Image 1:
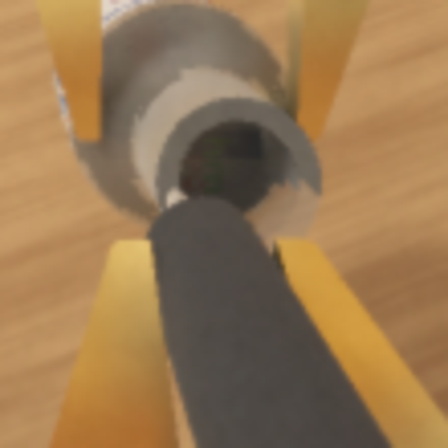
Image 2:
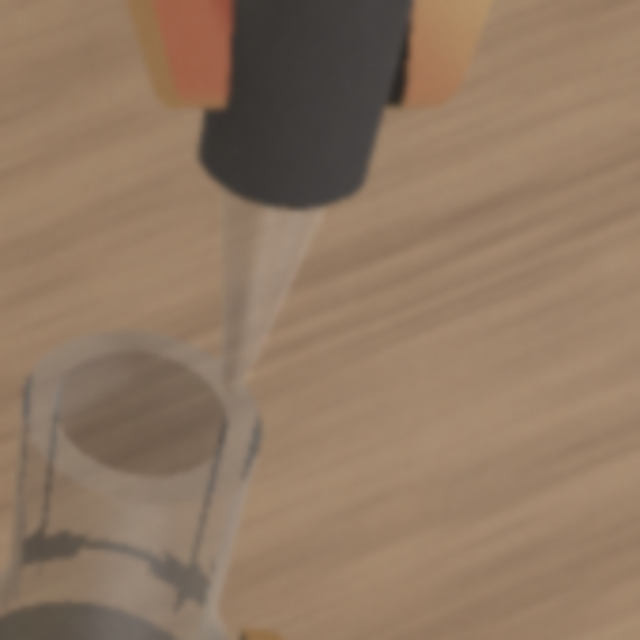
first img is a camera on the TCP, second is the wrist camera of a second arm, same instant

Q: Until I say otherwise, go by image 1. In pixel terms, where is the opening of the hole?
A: (238, 181)
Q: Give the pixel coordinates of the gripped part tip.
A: (174, 196)
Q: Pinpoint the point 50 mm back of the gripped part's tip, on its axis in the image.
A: (247, 358)
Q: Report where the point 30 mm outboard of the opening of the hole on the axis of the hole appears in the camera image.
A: (292, 243)
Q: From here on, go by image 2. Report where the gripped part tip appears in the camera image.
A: (232, 387)
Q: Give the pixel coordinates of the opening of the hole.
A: (140, 410)
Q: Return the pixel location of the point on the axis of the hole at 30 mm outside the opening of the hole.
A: (188, 124)
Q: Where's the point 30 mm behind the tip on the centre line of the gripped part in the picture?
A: (296, 88)
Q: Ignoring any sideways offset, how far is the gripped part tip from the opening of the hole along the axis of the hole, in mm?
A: 1.3 mm
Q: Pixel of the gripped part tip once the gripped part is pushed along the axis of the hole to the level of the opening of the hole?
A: (229, 397)
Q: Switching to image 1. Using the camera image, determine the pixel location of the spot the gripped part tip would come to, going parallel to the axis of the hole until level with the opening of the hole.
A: (173, 194)
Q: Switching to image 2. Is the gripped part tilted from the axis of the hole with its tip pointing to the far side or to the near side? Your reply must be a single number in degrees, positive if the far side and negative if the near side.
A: -3
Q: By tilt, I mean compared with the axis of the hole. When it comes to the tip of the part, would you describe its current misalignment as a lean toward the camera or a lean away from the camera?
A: Toward
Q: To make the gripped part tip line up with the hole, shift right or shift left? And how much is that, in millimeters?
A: left, 7.4 mm
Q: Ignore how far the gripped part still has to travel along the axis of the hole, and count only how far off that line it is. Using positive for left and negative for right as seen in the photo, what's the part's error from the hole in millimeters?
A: -7.4 mm
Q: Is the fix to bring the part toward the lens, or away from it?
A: Toward the lens, 4.1 mm.
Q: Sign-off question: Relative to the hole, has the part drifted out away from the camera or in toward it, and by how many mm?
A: Out away from the camera, 4.1 mm
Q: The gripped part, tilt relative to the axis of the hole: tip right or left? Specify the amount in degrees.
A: right, 1°
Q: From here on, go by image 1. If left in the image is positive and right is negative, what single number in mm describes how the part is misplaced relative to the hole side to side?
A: +8.3 mm
